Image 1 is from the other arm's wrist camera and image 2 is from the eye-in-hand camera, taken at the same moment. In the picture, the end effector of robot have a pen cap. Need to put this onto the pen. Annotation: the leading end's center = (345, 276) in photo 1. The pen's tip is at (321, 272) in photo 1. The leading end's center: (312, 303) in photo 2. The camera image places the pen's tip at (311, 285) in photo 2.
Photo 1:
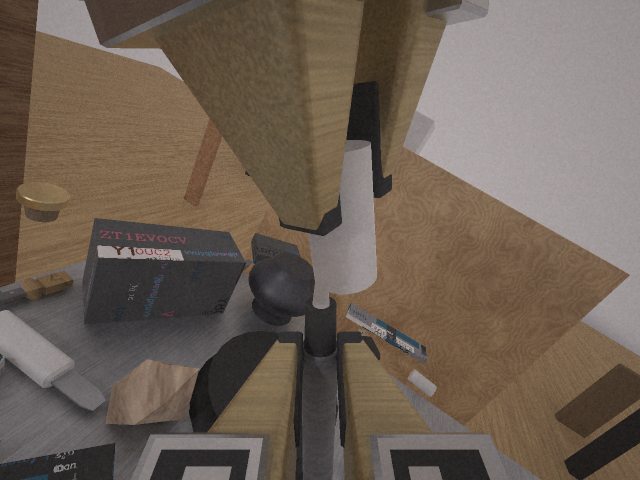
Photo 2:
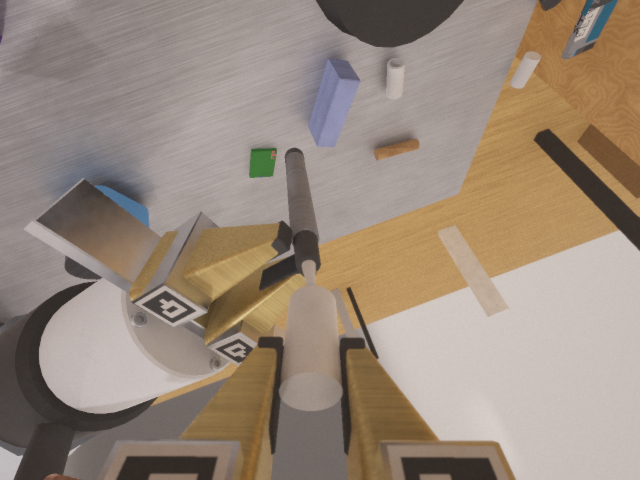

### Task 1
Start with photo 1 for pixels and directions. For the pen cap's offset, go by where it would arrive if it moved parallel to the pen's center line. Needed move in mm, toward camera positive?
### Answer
-3.2 mm
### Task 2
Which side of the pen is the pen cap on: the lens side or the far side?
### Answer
the lens side
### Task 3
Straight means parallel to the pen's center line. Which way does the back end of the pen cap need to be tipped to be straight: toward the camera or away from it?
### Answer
The back end needs to be tipped away from the camera.
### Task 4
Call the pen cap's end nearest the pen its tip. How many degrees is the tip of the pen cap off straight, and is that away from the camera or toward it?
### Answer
3°, away from the camera
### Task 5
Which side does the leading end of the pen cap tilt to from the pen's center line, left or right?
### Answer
Right
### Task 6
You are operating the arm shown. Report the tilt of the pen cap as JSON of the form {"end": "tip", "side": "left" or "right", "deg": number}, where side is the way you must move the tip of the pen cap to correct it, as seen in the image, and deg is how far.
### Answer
{"end": "tip", "side": "left", "deg": 7}
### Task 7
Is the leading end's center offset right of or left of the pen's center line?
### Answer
Right
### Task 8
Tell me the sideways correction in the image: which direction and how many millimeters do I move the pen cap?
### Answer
Left, 5.6 mm
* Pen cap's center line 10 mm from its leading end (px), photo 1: (341, 237)
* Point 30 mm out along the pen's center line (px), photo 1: (324, 140)
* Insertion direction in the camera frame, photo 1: [-0.02, 0.92, 0.40]
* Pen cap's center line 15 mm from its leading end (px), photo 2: (311, 343)
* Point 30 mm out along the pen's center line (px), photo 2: (324, 384)
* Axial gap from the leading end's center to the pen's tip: 1.0 mm
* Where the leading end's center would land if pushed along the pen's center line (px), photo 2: (312, 300)
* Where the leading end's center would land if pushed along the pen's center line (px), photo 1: (345, 280)
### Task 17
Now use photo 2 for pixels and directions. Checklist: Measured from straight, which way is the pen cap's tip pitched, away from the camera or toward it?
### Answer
The tip is pitched 5° away from the camera.
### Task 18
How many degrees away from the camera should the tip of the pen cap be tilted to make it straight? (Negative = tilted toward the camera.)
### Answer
-5°
